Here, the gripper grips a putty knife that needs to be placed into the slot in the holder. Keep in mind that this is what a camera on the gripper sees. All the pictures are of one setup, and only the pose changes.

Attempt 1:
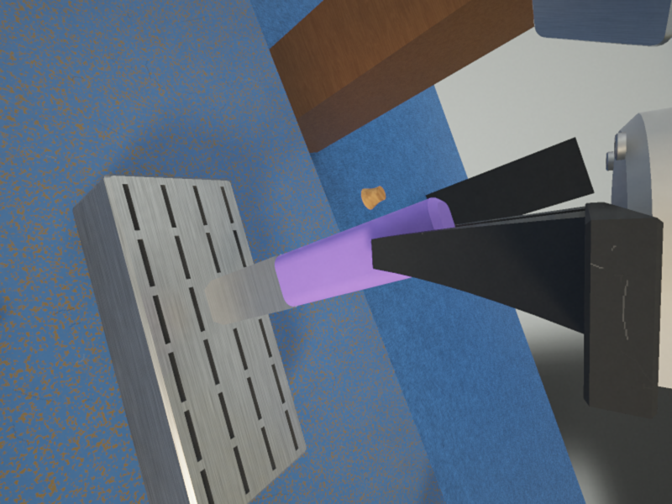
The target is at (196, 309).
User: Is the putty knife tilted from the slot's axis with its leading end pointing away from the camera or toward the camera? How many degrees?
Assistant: 0 degrees
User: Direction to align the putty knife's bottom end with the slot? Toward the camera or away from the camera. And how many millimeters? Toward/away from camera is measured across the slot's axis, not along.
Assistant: 0 mm
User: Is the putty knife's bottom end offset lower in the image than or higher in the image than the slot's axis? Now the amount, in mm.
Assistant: 0 mm
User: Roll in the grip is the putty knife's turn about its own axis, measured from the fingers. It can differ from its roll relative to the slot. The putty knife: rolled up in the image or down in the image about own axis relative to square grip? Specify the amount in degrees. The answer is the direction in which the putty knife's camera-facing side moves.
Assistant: 0 degrees
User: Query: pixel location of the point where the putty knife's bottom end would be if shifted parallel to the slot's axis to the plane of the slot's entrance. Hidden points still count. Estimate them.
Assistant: (196, 309)

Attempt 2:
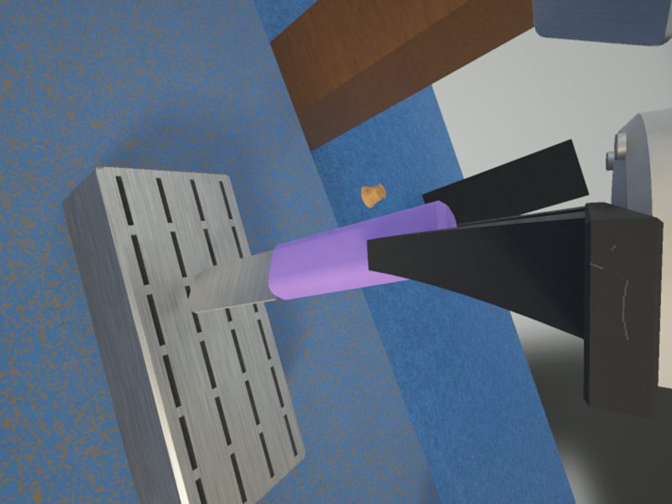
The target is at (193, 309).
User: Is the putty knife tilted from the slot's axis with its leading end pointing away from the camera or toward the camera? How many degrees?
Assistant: Toward, 3 degrees
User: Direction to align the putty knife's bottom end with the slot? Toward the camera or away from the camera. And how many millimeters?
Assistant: Away, 2 mm
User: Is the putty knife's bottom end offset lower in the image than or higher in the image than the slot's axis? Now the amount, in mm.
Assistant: Higher, 8 mm
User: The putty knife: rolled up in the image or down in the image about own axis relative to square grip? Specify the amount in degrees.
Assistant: Up, 32 degrees
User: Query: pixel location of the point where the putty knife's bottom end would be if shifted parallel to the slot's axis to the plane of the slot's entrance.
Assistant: (185, 294)

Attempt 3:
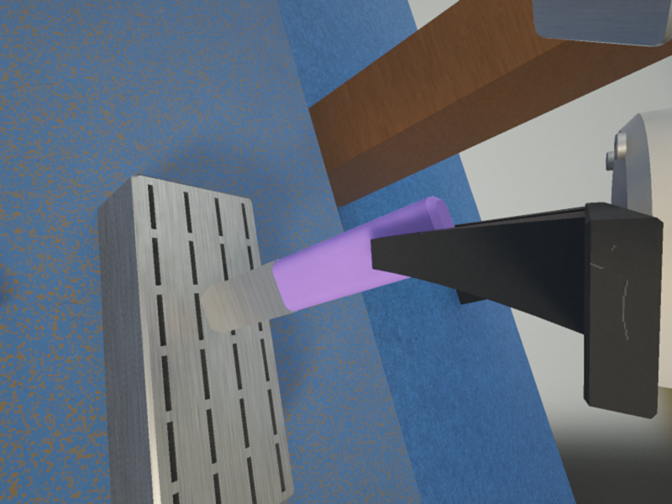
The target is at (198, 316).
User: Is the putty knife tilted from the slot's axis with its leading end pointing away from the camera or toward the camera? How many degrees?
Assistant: Toward, 1 degree
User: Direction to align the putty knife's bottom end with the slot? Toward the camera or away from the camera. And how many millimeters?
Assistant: 0 mm
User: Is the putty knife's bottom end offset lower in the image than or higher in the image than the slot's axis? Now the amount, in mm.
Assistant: 0 mm
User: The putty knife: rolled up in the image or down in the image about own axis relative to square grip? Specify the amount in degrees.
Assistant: Down, 4 degrees
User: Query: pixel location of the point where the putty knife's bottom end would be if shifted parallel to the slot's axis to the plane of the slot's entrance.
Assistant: (199, 316)
